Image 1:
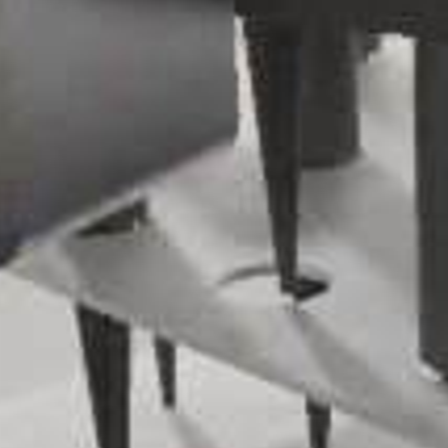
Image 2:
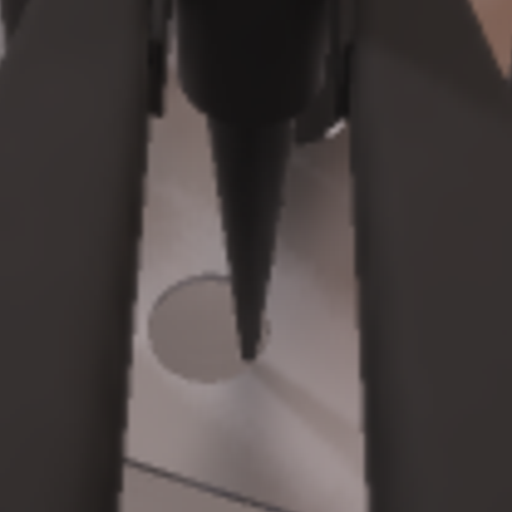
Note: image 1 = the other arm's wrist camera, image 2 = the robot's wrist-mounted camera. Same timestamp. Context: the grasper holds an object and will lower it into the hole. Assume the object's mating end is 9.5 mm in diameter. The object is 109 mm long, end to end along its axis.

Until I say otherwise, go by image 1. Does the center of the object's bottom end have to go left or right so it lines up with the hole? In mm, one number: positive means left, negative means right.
+1.6

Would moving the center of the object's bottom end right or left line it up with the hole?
Left

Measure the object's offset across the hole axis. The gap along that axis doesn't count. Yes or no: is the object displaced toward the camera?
Yes
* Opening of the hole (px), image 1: (273, 283)
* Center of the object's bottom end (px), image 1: (287, 292)
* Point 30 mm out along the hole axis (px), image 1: (262, 34)
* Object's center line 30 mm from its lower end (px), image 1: (274, 39)
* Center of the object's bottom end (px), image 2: (249, 354)
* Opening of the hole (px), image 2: (208, 326)
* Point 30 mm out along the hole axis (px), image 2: (206, 160)
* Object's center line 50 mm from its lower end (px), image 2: (251, 55)
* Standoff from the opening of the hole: 1.1 mm
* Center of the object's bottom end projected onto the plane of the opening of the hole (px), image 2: (249, 360)
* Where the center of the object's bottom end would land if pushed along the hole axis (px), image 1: (288, 301)

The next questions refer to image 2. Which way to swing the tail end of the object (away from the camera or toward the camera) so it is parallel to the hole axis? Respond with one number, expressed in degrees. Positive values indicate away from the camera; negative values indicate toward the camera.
+0.8
